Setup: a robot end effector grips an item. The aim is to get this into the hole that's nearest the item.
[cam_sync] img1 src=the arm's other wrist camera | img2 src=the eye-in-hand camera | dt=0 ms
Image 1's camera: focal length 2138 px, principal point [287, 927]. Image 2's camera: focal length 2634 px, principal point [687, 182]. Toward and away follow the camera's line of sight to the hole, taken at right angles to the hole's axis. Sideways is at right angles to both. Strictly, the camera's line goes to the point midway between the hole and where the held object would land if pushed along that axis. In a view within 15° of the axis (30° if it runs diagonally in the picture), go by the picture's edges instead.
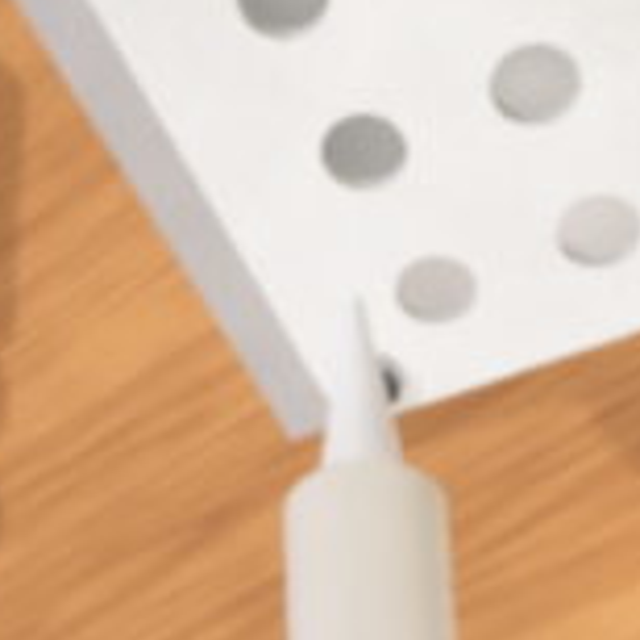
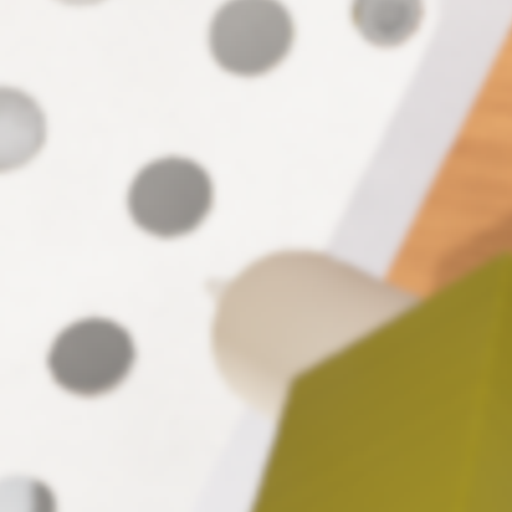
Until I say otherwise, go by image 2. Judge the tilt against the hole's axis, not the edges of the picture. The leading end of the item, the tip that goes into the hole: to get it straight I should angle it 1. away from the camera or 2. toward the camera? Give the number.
2

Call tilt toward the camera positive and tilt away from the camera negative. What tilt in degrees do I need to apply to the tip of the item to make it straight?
+6°

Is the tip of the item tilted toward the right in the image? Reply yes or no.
no

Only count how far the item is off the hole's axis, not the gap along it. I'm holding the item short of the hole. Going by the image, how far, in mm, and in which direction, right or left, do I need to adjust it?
0.7 mm, right

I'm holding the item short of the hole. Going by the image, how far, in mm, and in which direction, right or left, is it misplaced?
0.7 mm, left
